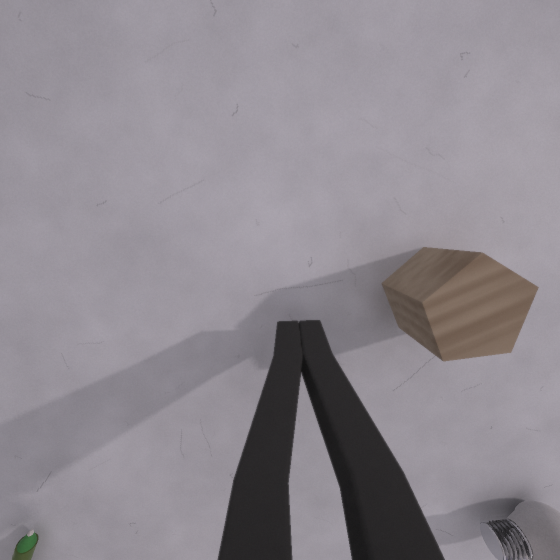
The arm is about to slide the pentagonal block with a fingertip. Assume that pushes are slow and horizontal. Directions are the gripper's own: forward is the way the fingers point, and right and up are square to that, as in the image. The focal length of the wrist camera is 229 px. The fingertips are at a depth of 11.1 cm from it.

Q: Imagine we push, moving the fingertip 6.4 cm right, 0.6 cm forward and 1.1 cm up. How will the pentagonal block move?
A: It slides along with almost no turn.
